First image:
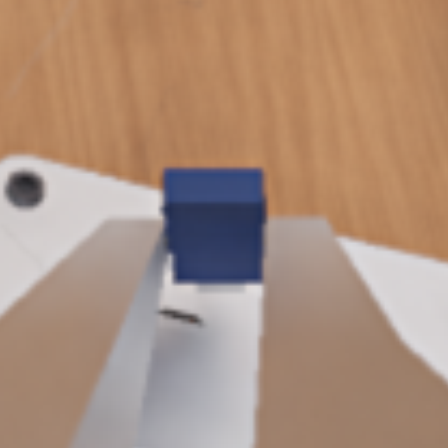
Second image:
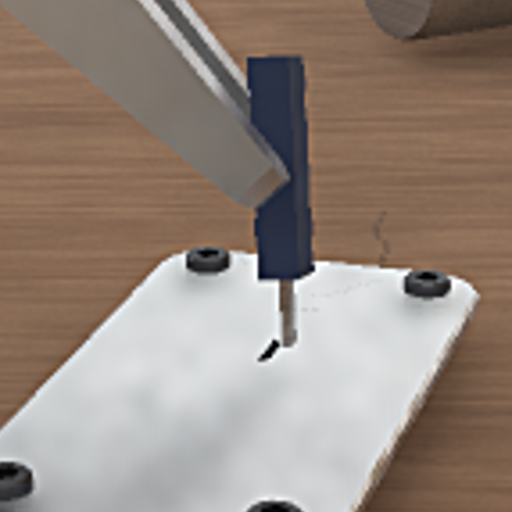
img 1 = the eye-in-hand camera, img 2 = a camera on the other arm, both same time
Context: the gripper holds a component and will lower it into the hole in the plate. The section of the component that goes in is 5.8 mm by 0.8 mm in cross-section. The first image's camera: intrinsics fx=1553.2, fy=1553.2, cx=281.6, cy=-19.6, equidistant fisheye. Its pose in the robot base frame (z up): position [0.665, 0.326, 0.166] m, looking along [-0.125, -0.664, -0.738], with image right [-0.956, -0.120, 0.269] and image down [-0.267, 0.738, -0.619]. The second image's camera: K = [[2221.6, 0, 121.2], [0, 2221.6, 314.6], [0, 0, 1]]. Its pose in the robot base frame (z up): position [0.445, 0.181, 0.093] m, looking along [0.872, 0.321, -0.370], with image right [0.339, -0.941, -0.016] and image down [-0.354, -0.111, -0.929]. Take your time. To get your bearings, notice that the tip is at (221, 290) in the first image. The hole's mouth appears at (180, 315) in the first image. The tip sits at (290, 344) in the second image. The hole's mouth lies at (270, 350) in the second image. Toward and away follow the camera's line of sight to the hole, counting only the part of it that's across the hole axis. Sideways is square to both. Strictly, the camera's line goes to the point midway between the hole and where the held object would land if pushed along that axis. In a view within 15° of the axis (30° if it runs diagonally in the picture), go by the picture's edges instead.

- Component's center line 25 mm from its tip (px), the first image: (213, 197)
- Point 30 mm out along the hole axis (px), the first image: (244, 184)
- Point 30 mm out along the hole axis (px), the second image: (273, 60)
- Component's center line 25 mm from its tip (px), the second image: (277, 88)
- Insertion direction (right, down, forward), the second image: [0.02, 0.93, 0.37]
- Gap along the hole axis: 3 mm
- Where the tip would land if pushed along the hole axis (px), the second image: (290, 369)
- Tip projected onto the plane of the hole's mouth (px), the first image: (216, 301)
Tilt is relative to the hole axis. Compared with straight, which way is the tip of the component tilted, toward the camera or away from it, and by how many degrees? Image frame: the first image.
Away from the camera, 12°
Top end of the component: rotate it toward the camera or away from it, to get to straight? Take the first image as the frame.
Away
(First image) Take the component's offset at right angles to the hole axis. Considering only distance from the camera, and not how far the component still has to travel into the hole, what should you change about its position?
Move it closer to the camera
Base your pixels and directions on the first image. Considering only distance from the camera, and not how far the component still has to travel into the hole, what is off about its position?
It is too far from the camera
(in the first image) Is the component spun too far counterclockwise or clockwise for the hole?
Counterclockwise
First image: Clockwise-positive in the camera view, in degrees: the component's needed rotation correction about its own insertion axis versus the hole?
8°
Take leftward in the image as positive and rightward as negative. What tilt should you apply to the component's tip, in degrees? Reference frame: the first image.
12°
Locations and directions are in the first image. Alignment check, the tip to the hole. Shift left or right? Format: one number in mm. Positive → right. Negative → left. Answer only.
-3
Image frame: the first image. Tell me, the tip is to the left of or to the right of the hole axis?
Right
